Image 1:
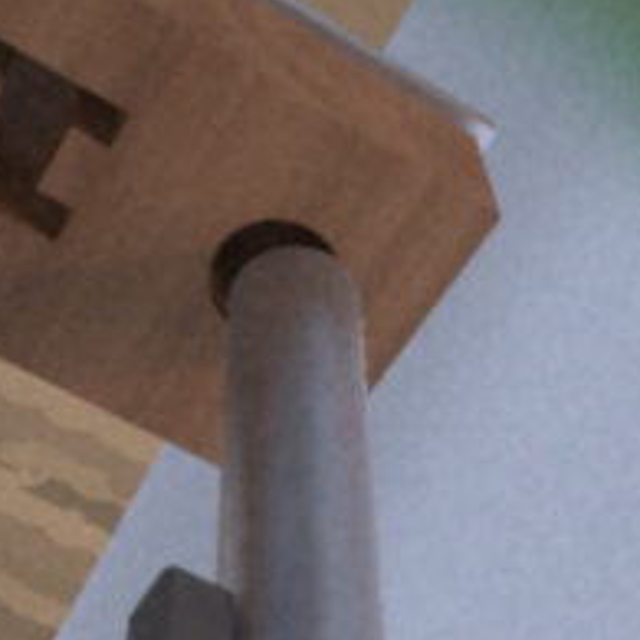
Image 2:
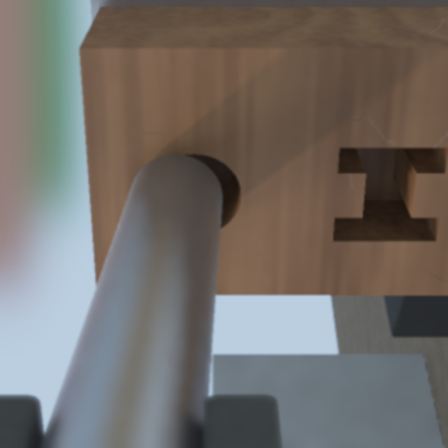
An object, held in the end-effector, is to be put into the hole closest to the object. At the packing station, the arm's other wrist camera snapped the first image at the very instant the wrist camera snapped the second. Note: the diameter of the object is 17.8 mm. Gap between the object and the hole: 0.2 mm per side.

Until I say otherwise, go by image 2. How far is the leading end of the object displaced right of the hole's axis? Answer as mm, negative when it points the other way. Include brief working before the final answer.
Tip at (176, 197), hole at (195, 195)
Gap along the axis ≈ 2.0 mm
Pushed straight in, it lands at (177, 192)
Its miss has a component of 18.3 px left
Scale that way ≈ 5.11 px/mm
Offset = 18.3 / 5.11 = 3.6 mm
So: -3.6
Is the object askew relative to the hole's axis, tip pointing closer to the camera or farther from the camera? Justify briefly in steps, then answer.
Tip at (176, 197)
50 mm back along its center line: (144, 354)
If it were straight, that would be at (160, 379)
The difference has a component of 22.6 px closer to the camera
At about 5.97 px/mm, that's 22.6 / 5.97 = 3.8 mm
Its back end leans asin(3.8 / 50) = 4° that way, so its tip points farther from the camera
So: farther
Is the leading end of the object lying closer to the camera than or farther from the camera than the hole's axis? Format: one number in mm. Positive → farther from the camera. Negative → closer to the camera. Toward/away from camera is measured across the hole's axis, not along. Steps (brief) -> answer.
Image 2: tip at (176, 197), hole at (195, 195)
Image 1: tip at (294, 304), hole at (275, 280)
Let g be the gap along the axis, d the offset away from image 2's camera, and s the offset to the right in image 2
s ≈ -3.6 mm
In image 2 it looks 0.5 mm out along the axis: 0.48 g + 0.88 d + 0.02 s = 0.5
In image 1 it looks 3.2 mm out along the axis: 0.44 g - 0.73 d - 0.53 s = 3.2
Solving: g = 2.1 mm, d = -0.5 mm
So: -0.5
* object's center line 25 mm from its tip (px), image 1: (296, 414)
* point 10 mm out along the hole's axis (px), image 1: (275, 315)
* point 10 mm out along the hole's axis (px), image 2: (194, 222)
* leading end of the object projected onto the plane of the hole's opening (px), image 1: (294, 297)
